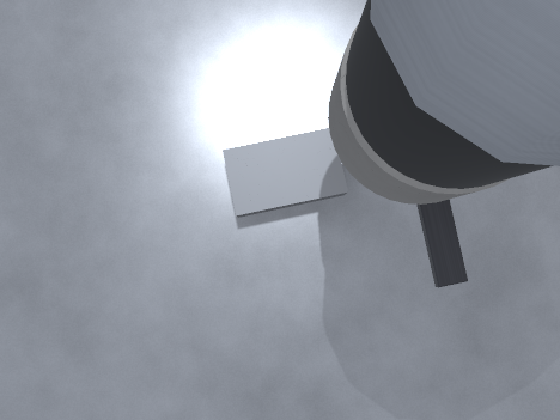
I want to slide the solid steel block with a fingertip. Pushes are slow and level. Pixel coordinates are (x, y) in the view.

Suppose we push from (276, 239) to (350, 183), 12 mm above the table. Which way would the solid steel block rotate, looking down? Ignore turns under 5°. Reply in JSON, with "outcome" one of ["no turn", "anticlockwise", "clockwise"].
{"outcome": "anticlockwise"}
